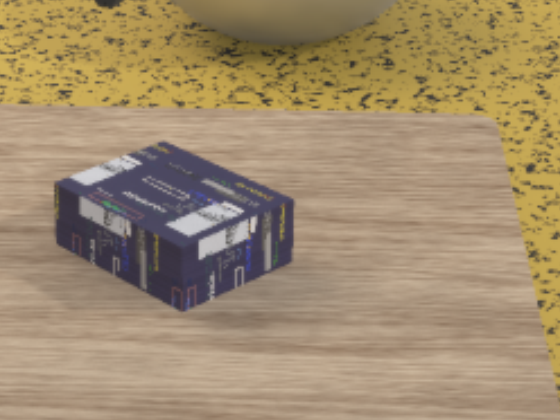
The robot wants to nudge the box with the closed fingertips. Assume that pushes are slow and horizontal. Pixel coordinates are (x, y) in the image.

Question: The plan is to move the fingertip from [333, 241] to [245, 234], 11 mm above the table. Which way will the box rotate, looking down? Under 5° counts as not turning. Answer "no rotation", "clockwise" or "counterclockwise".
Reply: no rotation
